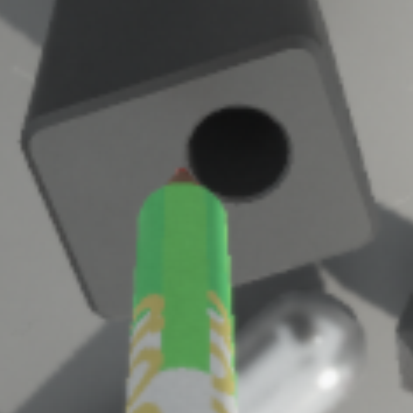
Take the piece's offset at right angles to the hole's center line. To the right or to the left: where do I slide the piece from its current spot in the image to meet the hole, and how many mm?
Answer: To the right, 6.3 mm
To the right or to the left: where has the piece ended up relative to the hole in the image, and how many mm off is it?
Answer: To the left, 6.3 mm
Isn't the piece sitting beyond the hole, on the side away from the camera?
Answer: No
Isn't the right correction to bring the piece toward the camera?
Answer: No
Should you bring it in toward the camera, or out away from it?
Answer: Out away from it
